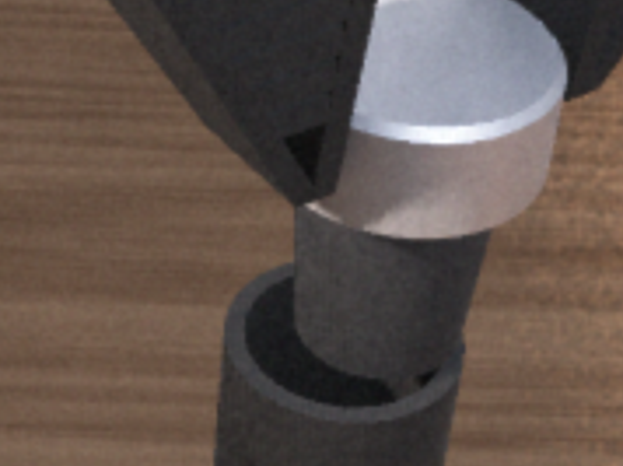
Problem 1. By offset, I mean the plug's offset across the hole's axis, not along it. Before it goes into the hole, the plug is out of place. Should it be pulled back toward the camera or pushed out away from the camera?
Pulled back
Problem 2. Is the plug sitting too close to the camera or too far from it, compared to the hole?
Too far
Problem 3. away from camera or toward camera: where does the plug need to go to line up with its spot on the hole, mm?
toward camera, 2 mm
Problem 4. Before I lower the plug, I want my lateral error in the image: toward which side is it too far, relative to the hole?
The right.
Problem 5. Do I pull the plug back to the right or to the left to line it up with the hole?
left
